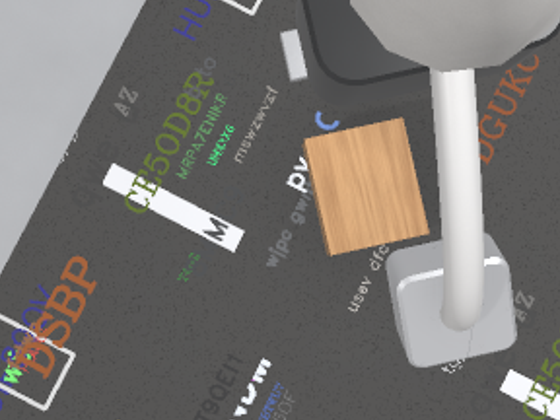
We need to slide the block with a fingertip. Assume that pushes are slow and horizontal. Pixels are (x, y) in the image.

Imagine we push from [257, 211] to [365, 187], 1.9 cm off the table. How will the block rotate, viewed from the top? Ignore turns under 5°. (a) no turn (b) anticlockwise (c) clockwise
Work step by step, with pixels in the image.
In the image, it goes mostly right.
The center of mass is at [363, 188].
The push's line passes through the center of mass.
Pushing right, through the center of mass, slides it with almost no turn.
Answer: a
